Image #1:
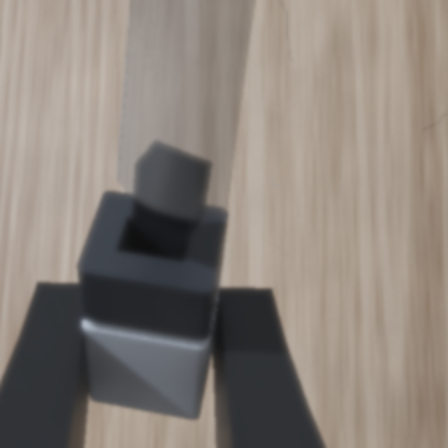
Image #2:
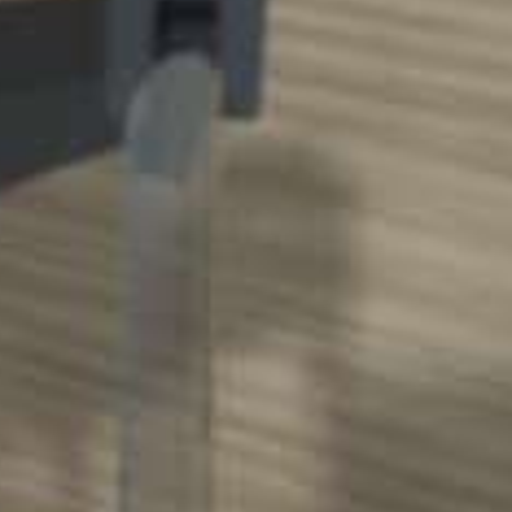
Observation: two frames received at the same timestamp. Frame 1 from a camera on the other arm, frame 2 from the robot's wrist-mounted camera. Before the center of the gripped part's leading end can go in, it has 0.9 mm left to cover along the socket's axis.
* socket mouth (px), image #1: x=155, y=238
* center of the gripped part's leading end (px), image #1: x=165, y=239
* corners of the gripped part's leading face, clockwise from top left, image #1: x=158, y=229, x=181, y=239, x=173, y=250, x=150, y=240
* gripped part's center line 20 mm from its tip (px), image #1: x=185, y=56
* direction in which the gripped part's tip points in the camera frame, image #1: [-0.07, 0.68, 0.73]
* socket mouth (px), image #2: x=186, y=40
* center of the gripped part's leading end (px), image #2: x=173, y=62
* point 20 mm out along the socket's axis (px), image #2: x=180, y=211
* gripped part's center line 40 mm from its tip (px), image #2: x=165, y=482
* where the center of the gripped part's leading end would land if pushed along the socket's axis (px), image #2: x=174, y=55
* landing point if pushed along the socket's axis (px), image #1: x=165, y=246
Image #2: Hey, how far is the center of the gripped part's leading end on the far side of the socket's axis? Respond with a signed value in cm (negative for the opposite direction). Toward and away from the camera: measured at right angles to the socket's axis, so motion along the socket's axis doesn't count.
0.12
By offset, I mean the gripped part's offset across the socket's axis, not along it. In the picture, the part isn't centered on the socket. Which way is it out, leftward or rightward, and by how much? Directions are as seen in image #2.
Leftward, 0.8 mm
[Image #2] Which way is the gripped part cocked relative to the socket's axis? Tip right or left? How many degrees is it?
left, 1°
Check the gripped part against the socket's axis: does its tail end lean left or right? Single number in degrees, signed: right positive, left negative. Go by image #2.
1
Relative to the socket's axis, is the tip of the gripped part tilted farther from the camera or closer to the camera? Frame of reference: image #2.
closer
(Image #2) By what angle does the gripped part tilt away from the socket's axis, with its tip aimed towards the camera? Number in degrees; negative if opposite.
3
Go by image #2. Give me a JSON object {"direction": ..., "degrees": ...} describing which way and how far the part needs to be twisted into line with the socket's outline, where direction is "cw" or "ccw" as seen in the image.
{"direction": "ccw", "degrees": 16}
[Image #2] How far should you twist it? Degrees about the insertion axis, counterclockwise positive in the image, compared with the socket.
+16
